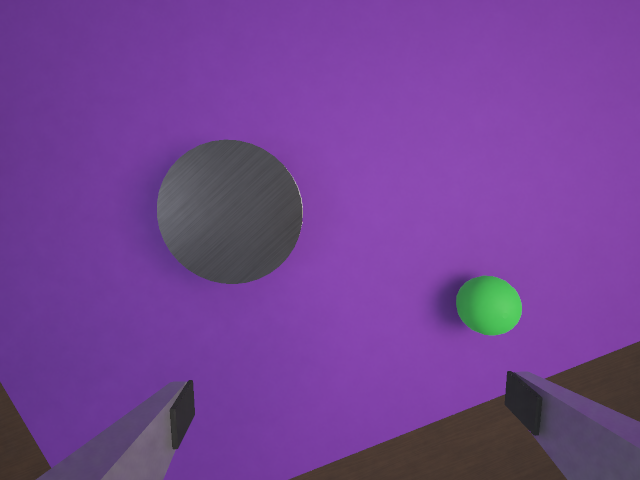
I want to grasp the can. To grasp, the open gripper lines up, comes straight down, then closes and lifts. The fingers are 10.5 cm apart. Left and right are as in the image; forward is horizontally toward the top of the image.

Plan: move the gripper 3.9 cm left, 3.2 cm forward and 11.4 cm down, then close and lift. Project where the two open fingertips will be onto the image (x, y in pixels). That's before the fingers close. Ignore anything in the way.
[190, 248] and [349, 246]

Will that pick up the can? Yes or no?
No

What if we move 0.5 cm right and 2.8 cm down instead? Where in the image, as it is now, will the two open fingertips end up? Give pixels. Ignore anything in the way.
[229, 356] and [478, 349]

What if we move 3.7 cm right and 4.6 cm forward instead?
[306, 260] and [625, 256]

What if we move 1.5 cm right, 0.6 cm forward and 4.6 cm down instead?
[259, 325] and [479, 320]
